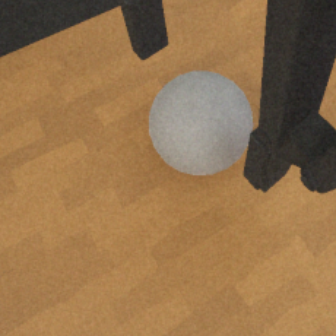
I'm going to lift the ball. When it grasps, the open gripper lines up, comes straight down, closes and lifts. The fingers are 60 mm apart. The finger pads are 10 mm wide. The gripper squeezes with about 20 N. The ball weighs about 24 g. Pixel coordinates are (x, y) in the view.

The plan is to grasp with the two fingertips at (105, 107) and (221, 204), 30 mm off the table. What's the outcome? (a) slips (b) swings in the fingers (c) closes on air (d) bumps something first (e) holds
a
